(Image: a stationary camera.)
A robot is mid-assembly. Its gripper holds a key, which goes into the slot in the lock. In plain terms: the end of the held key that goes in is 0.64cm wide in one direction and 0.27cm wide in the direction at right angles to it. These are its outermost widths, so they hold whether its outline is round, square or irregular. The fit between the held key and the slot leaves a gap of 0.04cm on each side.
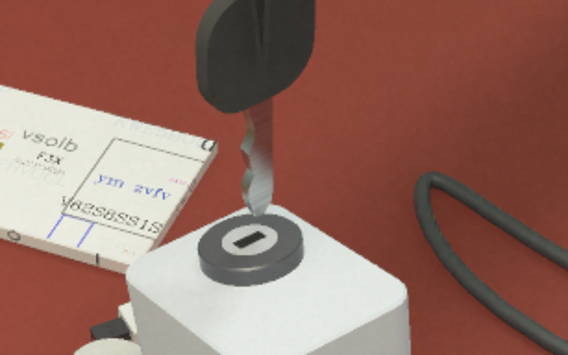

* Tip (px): [256, 212]
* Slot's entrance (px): [249, 240]
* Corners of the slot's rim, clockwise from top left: [231, 243], [258, 230], [267, 236], [240, 249]
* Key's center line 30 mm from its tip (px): [256, 98]
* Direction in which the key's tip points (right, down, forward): [0.03, 0.61, 0.79]
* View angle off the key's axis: 48.4 degrees
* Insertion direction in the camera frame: [0.14, 0.75, 0.65]
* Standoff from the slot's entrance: 0.008 m
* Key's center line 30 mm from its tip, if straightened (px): [239, 83]
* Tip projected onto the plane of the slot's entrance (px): [260, 242]
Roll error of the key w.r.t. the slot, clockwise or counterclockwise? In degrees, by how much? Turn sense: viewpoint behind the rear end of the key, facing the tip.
Unclear from this view: somewhere between 17.0 degrees clockwise and 12.0 degrees counterclockwise. A closer look or another angle would help.
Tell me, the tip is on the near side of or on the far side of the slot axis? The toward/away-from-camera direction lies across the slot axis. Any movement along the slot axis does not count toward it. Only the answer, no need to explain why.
Near side
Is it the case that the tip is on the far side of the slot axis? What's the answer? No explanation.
No
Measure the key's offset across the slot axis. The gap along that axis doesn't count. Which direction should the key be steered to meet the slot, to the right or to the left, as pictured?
It should be steered to the left.
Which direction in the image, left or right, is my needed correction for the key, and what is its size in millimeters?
Left, 2 mm
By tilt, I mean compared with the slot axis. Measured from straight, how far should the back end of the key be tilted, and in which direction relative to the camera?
11.5°, away from the camera
